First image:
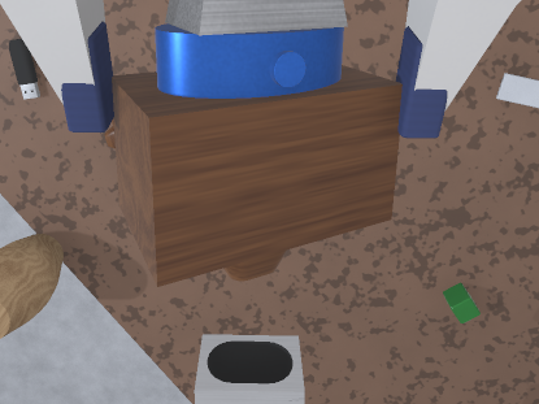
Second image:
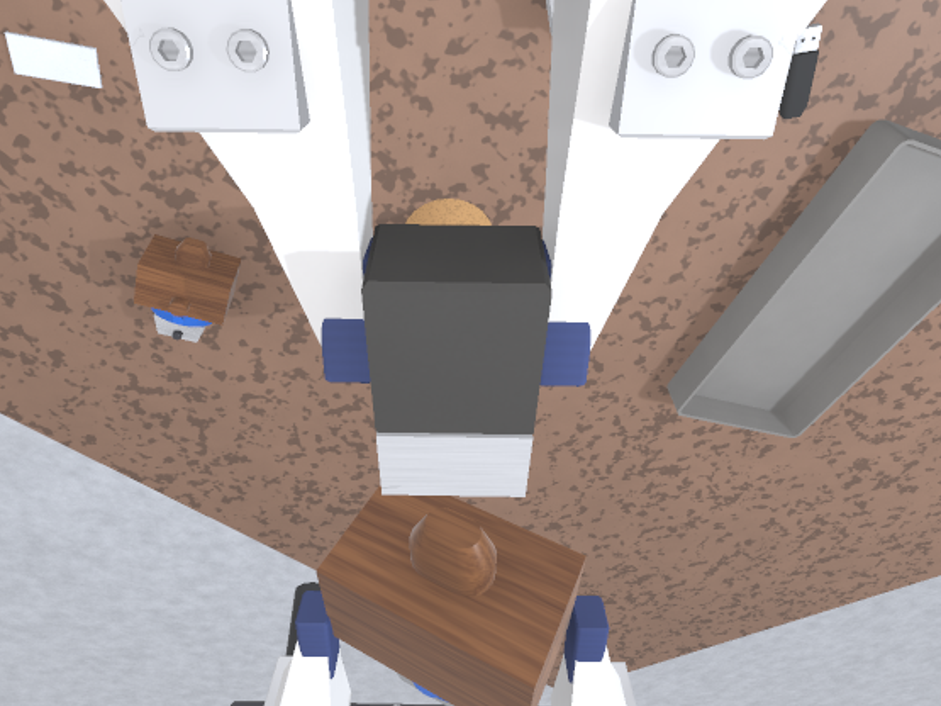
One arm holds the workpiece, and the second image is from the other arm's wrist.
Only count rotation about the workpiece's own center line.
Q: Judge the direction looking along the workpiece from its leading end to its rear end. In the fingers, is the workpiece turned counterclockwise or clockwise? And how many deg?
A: 27° clockwise

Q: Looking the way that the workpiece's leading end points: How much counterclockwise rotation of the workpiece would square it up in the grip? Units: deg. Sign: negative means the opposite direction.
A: -27

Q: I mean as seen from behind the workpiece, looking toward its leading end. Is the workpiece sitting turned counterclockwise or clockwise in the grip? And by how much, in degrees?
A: 27° counterclockwise

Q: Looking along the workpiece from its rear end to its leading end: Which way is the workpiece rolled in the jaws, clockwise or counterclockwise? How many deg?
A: 27° counterclockwise

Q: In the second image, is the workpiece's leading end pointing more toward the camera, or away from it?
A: toward
